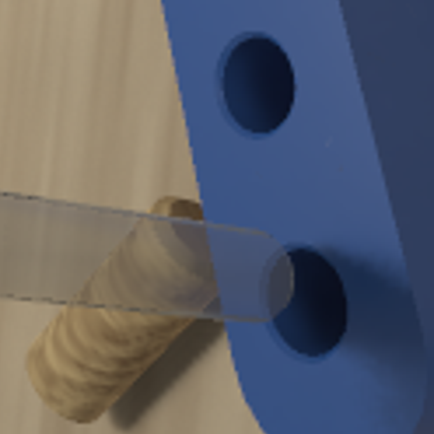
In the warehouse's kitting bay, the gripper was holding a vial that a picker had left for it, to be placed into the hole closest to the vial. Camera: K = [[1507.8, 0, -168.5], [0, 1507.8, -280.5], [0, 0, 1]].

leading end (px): (259, 276)
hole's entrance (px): (302, 302)
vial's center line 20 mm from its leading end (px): (125, 259)
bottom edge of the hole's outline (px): (308, 356)
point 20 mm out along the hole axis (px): (155, 306)
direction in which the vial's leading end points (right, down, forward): [0.77, 0.29, 0.58]
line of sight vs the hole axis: 41°
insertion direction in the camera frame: [0.84, 0.17, 0.51]
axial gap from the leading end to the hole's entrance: 7 mm
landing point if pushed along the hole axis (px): (309, 275)

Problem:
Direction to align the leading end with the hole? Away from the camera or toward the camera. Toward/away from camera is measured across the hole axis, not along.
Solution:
away

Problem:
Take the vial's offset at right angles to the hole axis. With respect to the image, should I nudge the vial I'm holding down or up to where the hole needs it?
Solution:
down

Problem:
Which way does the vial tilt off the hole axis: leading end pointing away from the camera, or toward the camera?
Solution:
away

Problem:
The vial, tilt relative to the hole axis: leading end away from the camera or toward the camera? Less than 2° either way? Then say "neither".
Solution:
away
